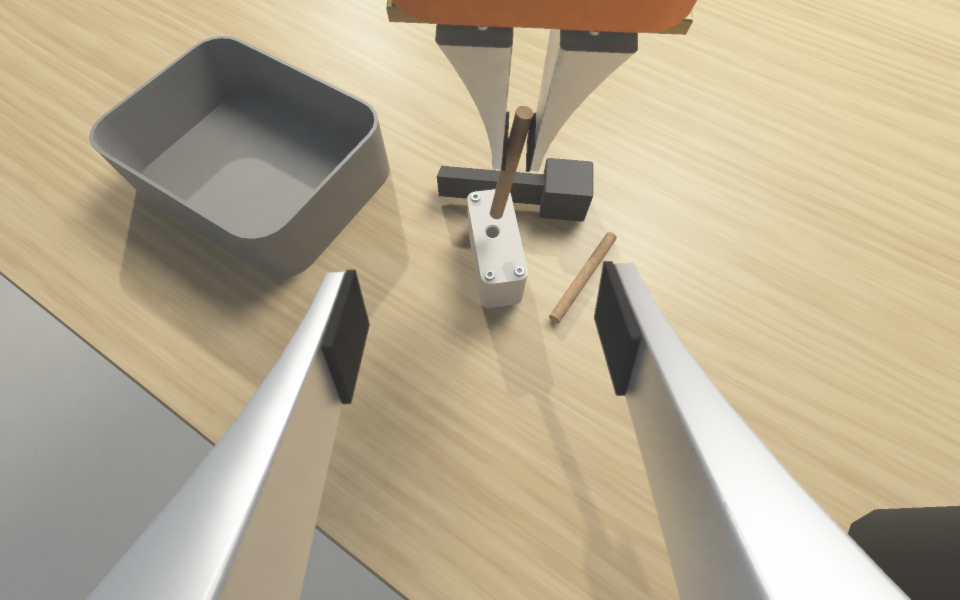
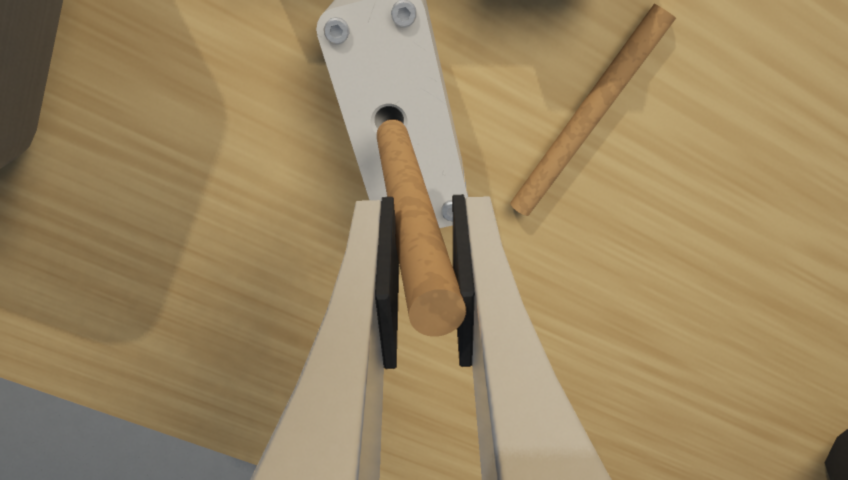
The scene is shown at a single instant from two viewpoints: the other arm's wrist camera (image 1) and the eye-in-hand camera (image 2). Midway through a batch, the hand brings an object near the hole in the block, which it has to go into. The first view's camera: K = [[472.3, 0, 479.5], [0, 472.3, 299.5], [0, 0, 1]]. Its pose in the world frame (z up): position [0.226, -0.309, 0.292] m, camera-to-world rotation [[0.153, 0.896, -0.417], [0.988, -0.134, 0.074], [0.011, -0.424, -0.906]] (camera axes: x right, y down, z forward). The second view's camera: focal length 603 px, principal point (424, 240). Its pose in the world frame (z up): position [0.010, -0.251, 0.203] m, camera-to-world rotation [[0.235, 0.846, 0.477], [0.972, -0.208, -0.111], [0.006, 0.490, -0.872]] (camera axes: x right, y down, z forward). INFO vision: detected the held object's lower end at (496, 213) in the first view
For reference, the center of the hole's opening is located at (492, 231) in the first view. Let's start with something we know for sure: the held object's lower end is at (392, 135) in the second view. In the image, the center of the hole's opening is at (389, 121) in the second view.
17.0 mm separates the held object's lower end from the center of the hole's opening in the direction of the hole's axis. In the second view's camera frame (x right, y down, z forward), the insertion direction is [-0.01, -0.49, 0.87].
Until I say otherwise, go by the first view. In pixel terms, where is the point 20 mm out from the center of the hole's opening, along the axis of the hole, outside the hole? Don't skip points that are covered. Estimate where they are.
(493, 213)
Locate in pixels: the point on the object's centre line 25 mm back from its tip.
(503, 187)
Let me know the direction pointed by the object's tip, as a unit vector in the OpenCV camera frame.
[-0.13, 0.42, 0.90]
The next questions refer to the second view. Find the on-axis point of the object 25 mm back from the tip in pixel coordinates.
(401, 171)
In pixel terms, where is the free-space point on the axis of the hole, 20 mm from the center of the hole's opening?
(385, 146)
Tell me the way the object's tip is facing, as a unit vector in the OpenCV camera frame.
[-0.13, -0.47, 0.87]
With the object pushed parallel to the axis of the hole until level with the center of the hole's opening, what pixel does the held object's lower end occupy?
(394, 115)
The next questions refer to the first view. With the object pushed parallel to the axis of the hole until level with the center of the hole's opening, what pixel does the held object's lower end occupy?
(495, 229)
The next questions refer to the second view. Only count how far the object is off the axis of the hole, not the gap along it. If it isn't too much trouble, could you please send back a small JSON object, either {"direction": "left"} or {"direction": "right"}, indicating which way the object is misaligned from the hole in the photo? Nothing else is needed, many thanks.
{"direction": "right"}
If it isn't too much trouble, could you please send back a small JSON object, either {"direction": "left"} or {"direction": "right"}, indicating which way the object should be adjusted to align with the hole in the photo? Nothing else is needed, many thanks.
{"direction": "left"}
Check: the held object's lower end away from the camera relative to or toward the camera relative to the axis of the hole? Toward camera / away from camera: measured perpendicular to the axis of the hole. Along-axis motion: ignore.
Toward
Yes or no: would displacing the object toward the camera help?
No
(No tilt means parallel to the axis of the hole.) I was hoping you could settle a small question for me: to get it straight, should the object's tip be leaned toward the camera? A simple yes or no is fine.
Yes
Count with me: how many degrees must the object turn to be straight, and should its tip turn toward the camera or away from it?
1.8 degrees, toward the camera.
